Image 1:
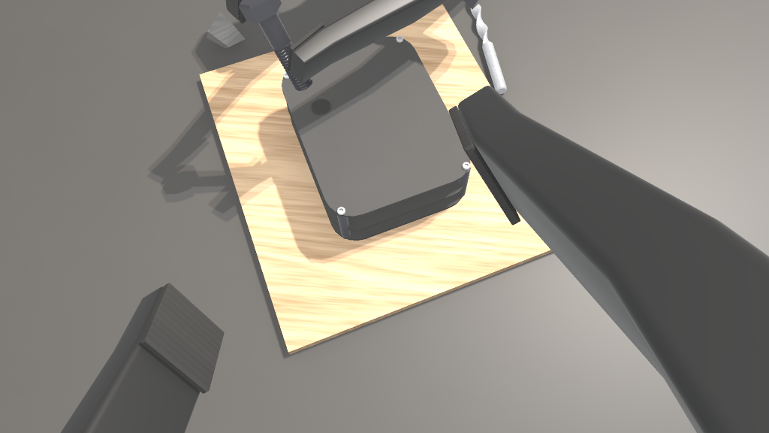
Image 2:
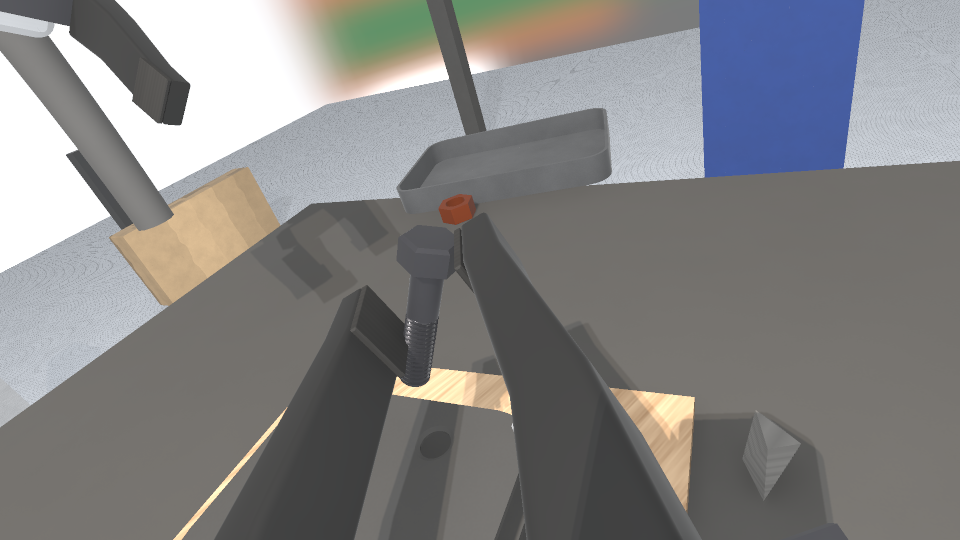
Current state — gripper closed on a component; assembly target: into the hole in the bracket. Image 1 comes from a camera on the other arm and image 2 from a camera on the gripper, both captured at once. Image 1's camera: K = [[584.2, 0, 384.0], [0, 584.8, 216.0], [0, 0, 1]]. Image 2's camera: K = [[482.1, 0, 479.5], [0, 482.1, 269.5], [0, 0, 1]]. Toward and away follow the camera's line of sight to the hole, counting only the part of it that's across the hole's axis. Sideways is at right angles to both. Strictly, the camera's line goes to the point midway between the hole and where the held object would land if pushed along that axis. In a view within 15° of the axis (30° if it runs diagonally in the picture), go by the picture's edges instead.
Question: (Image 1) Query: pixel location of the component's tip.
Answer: (304, 85)
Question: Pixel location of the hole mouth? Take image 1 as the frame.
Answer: (320, 105)
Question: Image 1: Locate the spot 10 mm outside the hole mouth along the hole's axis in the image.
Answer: (318, 94)
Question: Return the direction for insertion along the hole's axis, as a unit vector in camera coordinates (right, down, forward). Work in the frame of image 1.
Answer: [0.02, 0.43, 0.90]
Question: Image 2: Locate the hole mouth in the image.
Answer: (434, 442)
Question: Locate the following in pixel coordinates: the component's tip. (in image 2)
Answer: (414, 376)
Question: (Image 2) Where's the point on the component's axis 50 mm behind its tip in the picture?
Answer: (432, 239)
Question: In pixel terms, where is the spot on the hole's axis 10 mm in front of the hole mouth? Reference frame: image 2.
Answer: (424, 422)
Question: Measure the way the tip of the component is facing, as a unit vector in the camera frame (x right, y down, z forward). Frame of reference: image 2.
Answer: [-0.16, 0.86, 0.49]
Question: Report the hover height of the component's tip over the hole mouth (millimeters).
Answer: 23.8 mm
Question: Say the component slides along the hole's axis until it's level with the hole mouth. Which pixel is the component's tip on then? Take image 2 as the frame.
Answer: (437, 425)
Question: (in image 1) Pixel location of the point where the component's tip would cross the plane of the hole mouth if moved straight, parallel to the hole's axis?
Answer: (310, 112)
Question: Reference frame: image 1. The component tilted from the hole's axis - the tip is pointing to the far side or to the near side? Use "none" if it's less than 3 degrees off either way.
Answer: near side
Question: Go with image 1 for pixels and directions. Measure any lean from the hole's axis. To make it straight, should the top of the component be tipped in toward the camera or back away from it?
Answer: It should be tipped 20 degrees in toward the camera.
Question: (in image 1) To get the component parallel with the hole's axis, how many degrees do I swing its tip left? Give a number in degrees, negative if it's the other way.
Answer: 14
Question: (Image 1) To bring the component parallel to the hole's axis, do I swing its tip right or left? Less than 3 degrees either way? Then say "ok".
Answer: left
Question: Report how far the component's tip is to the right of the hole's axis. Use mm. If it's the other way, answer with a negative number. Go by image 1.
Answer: -6.2
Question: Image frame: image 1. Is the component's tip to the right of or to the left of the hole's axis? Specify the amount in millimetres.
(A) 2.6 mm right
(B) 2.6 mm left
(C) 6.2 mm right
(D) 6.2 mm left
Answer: D
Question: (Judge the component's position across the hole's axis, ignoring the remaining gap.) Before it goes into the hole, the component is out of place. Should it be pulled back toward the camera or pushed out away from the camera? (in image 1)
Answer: Pushed out
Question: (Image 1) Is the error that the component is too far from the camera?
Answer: No
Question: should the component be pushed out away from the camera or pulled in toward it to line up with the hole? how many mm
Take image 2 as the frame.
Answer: pulled in toward the camera, 6.2 mm
